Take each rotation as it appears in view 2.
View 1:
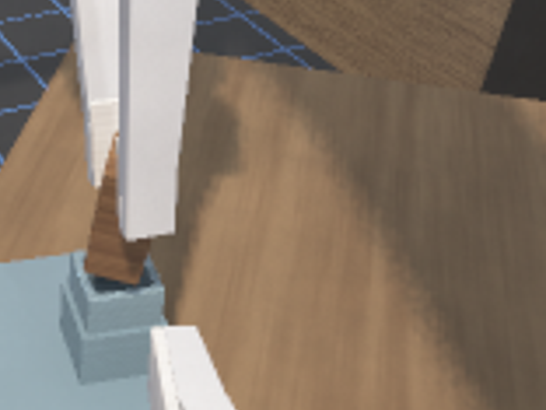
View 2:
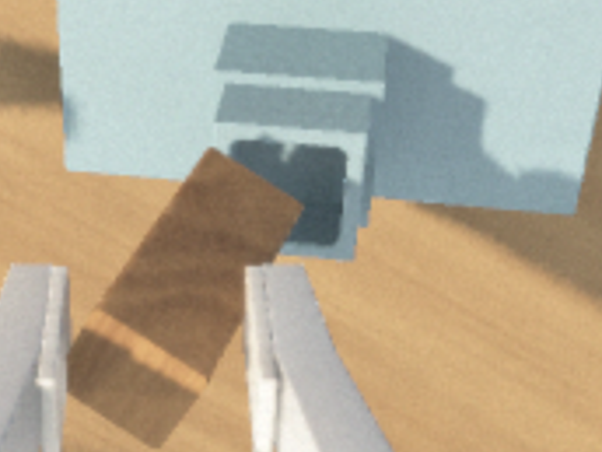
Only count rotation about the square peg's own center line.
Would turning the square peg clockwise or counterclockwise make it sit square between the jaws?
Counterclockwise

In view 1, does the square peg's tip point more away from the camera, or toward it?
Away

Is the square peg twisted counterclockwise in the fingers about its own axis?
No
